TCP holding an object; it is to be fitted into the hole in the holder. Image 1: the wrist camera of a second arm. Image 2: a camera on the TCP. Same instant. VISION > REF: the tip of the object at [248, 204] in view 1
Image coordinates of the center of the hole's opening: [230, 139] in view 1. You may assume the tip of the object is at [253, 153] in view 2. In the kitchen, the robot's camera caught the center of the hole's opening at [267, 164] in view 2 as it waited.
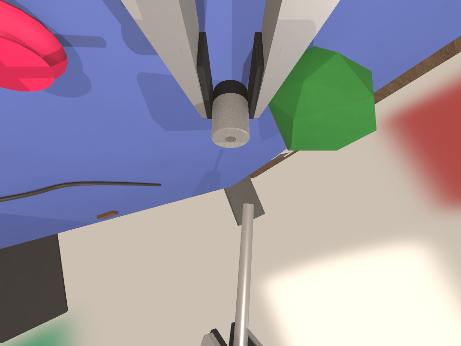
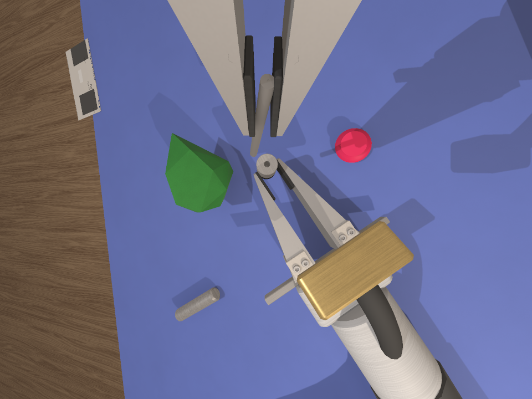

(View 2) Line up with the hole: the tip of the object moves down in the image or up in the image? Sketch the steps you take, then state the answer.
Leading end at [253, 153], hole at [267, 164]
Gap along the axis ≈ 27.6 mm
Pushed straight in, it lands at [254, 162]
Its miss has a component of 1.2 px up in the image
Scale that way ≈ 1.28 px/mm
Offset = 1.2 / 1.28 = 0.9 mm
Answer: down
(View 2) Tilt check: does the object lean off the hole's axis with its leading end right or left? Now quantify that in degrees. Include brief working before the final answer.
Leading end at [253, 153]
50 mm back along its center line: [261, 115]
If it were straight, that would be at [248, 118]
The difference has a component of 12.7 px right
At about 2.57 px/mm, that's 12.7 / 2.57 = 4.9 mm
Its back end leans asin(4.9 / 50) = 6° that way, so its leading end points left
Answer: 6 deg left
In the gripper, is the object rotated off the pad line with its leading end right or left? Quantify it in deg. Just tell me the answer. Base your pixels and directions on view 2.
6 deg left
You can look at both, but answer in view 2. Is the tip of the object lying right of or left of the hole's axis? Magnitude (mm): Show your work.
Leading end at [253, 153], hole at [267, 164]
Gap along the axis ≈ 27.6 mm
Pushed straight in, it lands at [254, 162]
Its miss has a component of 12.2 px left
Scale that way ≈ 1.29 px/mm
Offset = 12.2 / 1.29 = 9.5 mm
Answer: 9.5 mm left
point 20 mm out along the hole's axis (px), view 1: [230, 183]
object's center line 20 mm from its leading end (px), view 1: [245, 257]
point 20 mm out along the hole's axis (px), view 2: [267, 157]
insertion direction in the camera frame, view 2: [-0.02, 0.04, 1.00]
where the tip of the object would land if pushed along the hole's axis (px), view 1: [246, 145]
